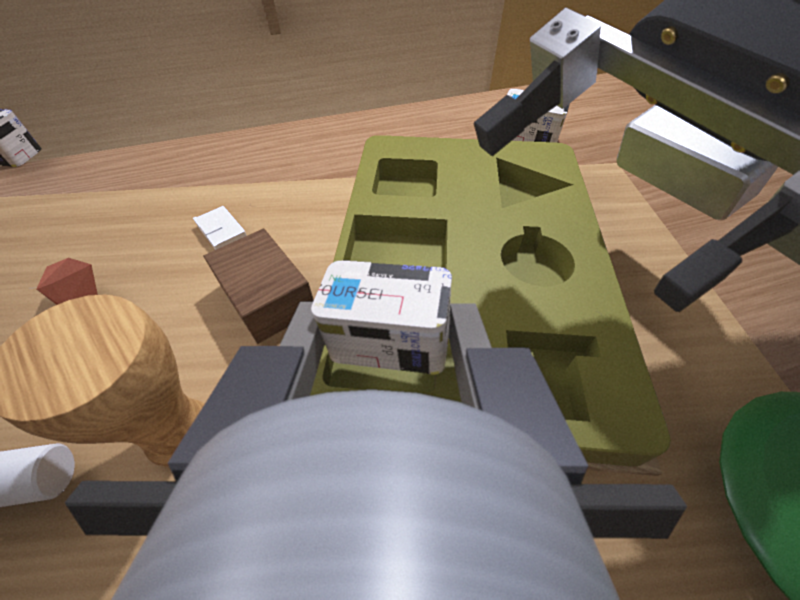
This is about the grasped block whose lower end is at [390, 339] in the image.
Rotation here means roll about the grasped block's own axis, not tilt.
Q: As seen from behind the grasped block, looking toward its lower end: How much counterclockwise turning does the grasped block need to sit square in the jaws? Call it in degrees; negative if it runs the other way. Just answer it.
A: 10
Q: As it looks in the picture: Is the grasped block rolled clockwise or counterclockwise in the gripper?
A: Clockwise
